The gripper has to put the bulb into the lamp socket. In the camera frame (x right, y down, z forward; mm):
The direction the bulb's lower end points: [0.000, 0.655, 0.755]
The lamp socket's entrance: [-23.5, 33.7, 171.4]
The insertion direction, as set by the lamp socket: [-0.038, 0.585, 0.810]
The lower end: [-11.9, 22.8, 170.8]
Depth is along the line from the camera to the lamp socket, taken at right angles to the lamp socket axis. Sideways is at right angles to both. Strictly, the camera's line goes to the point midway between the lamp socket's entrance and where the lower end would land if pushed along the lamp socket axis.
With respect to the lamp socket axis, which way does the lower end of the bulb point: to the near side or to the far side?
near side
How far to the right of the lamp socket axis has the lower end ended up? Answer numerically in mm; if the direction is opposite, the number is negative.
12.6
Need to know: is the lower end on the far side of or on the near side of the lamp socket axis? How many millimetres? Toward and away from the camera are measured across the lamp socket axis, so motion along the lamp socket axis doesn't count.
6.6 mm to the far side
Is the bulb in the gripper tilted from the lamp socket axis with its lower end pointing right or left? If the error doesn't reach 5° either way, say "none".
none
